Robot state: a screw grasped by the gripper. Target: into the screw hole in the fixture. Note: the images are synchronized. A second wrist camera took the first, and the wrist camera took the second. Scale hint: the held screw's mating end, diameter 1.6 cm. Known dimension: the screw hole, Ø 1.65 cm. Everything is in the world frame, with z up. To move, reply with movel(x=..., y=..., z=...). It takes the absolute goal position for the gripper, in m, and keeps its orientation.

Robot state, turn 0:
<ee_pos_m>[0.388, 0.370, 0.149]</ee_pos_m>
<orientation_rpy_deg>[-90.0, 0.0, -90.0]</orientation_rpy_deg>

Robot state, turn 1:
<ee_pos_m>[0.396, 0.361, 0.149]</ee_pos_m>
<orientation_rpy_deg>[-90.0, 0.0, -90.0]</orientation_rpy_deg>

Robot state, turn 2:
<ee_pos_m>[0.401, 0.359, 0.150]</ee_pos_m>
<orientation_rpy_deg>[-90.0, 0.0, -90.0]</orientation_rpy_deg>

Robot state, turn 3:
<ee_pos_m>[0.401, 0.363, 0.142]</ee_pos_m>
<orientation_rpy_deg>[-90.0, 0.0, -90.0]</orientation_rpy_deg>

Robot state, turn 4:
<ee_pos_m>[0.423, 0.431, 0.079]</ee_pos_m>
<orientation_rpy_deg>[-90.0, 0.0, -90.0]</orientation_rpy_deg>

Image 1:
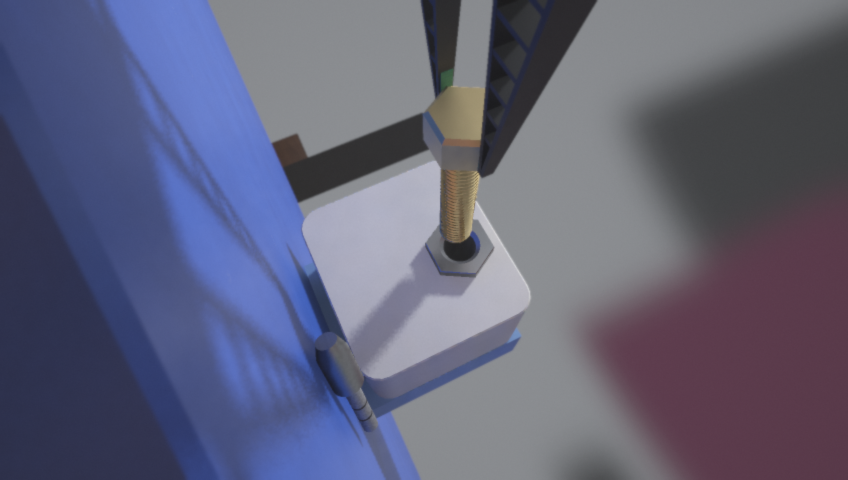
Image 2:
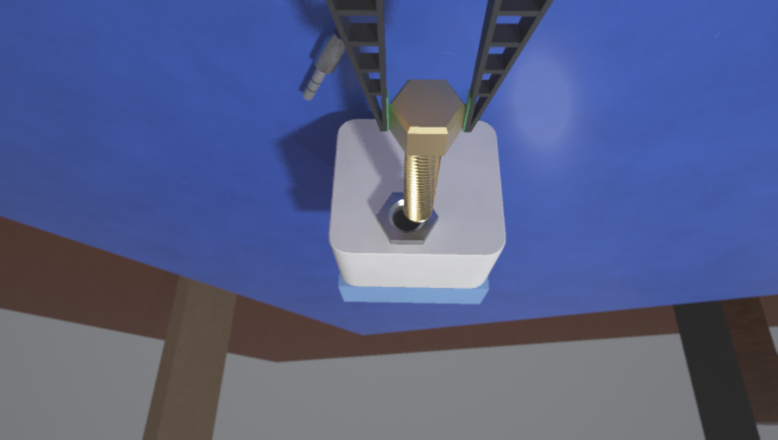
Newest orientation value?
[-90.0, 0.0, -90.0]
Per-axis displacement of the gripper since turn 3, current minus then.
[0.022, 0.068, -0.063]
